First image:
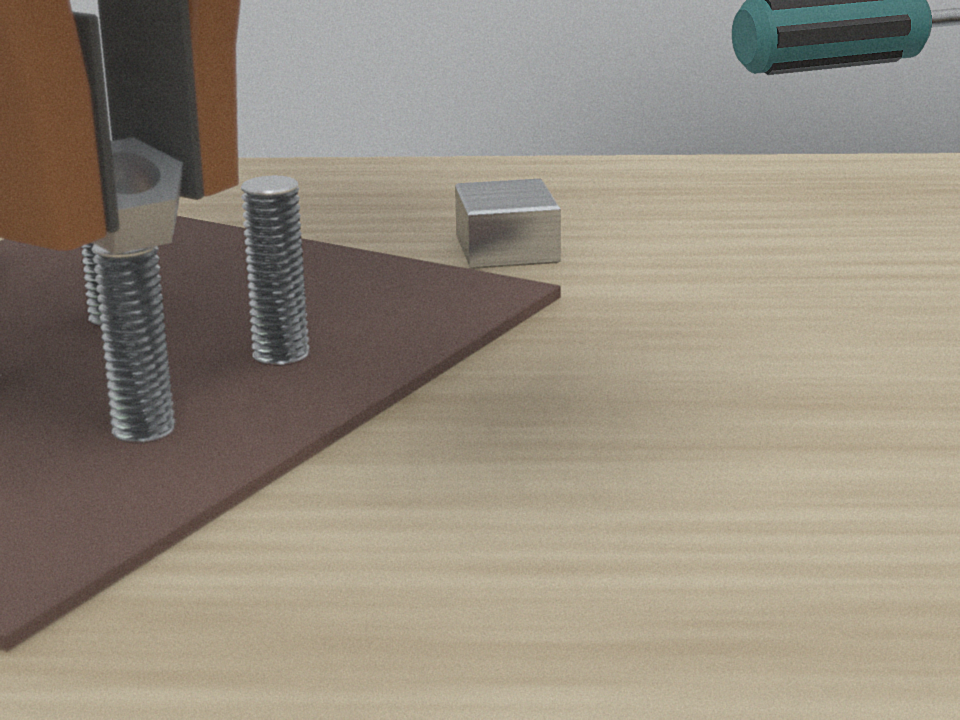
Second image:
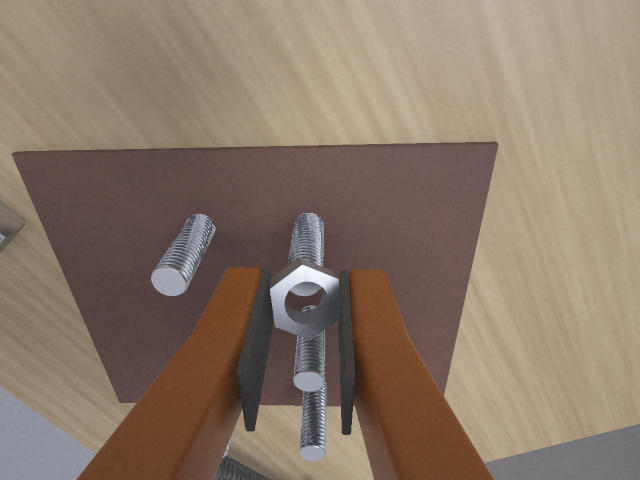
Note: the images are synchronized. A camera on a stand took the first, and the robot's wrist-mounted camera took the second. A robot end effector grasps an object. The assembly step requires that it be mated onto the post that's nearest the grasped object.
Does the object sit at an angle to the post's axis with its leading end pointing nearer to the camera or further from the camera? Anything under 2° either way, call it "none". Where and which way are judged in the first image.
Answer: Further

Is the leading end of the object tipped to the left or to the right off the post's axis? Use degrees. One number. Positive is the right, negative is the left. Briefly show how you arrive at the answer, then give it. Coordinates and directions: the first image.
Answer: Leading end at x=121, y=218
10 mm back along its center line: x=125, y=164
If it were straight, that would be at x=115, y=154
The difference has a component of 9.2 px to the right
At about 6.85 px/mm, that's 9.2 / 6.85 = 1.3 mm
Its tail end leans asin(1.3 / 10) = 7° that way, so its leading end points to the left
Answer: -7

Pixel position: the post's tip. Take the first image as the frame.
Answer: x=124, y=243

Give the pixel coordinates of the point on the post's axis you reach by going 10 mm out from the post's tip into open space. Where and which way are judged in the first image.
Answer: x=118, y=180

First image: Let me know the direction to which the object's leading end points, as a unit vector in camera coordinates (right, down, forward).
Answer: [-0.19, 0.74, 0.65]

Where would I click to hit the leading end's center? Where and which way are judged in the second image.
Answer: x=303, y=292

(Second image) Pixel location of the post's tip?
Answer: x=303, y=282

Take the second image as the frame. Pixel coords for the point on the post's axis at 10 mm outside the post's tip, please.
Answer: x=301, y=307

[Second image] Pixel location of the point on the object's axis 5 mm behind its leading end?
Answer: x=305, y=298

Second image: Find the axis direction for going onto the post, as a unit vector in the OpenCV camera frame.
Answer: [0.04, -0.52, 0.86]

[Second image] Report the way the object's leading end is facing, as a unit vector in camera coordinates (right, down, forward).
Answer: [-0.12, -0.18, 0.98]

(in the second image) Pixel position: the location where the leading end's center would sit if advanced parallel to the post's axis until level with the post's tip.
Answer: x=304, y=282

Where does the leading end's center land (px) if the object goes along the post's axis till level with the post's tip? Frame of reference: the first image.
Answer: x=124, y=243
